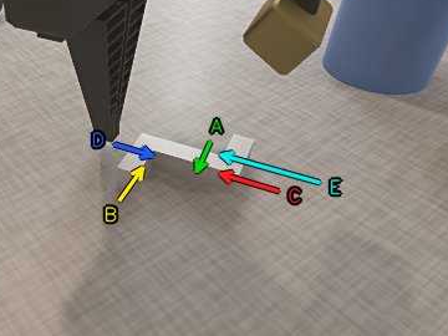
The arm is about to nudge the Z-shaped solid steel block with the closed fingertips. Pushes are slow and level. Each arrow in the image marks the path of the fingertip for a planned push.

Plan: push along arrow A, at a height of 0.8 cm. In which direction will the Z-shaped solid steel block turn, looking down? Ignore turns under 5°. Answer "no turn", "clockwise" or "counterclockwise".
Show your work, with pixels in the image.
The push goes from [209, 142] to [197, 171].
In the image, it goes mostly down.
The center of mass is at [186, 162].
The push's line passes right of the center of mass.
Pushing down, right of the center of mass, turns it clockwise.
Answer: clockwise
